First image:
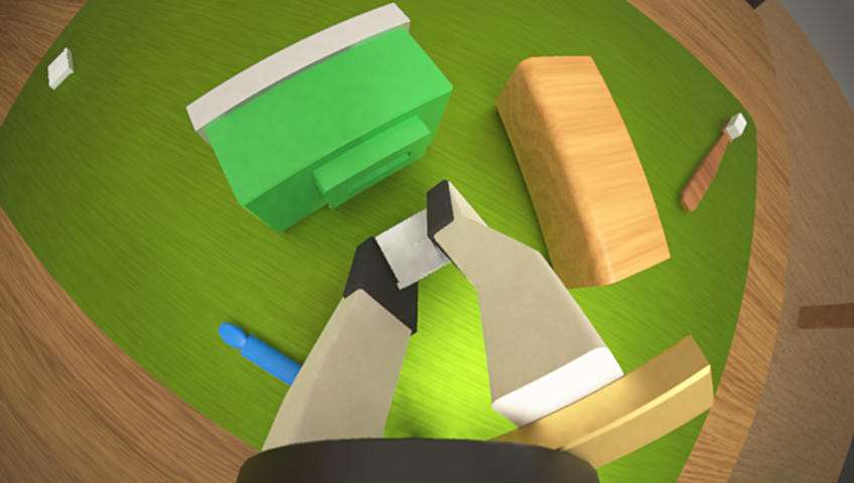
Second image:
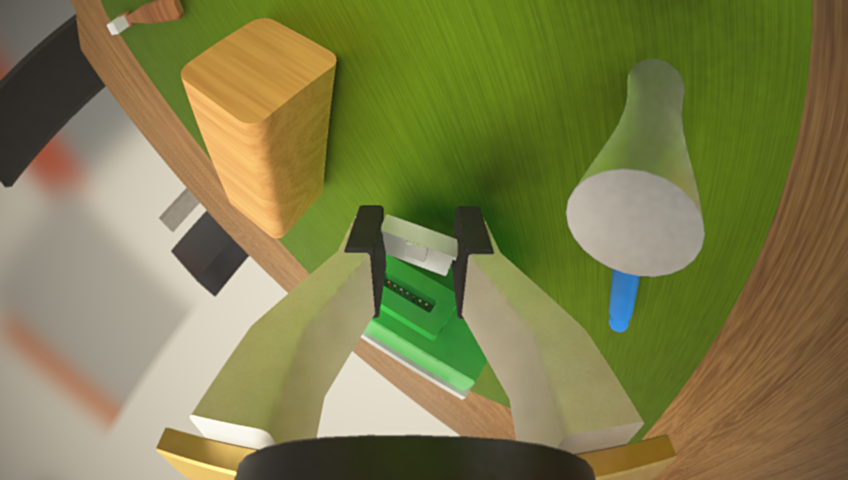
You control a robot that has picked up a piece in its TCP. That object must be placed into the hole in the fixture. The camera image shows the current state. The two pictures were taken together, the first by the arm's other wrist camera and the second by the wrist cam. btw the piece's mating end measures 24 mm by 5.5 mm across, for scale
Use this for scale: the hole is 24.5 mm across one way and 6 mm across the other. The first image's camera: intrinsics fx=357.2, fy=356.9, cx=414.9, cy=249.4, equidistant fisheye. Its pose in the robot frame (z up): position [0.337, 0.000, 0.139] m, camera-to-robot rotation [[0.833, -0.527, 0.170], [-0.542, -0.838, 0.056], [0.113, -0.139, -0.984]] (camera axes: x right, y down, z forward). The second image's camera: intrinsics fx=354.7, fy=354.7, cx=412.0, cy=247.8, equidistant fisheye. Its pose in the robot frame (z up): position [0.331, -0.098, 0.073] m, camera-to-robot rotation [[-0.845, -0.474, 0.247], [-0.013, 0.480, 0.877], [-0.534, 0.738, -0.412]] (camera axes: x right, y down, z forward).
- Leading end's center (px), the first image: (407, 220)
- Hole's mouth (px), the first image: (379, 171)
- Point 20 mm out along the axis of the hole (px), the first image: (412, 222)
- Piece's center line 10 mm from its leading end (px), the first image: (421, 246)
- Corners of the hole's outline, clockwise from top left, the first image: (345, 187), (411, 150), (409, 157), (347, 193)
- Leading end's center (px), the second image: (417, 258)
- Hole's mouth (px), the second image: (407, 291)
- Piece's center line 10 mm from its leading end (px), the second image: (419, 247)
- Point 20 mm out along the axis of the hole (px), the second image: (407, 270)
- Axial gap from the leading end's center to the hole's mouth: 17.7 mm
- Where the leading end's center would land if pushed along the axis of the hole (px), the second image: (416, 277)
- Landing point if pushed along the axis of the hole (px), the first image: (379, 178)
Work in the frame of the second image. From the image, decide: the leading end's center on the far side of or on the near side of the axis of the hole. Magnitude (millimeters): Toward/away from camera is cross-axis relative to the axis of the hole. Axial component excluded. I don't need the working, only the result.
6.2 mm to the far side
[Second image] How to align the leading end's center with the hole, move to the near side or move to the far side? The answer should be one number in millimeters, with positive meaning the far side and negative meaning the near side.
-6.2
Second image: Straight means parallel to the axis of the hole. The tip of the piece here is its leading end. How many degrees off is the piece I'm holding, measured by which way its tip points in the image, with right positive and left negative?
-2°
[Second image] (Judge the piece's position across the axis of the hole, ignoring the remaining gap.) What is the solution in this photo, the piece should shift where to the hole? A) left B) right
A
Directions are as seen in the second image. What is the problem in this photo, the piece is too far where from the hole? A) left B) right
B
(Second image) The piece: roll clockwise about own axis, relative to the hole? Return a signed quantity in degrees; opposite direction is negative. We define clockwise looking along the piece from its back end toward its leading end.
-12
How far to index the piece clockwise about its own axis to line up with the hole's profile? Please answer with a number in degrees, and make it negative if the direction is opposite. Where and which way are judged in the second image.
12
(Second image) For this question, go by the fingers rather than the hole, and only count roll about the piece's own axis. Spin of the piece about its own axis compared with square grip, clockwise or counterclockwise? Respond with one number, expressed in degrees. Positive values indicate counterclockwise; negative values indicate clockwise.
-20
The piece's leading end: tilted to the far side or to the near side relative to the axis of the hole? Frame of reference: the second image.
Far side
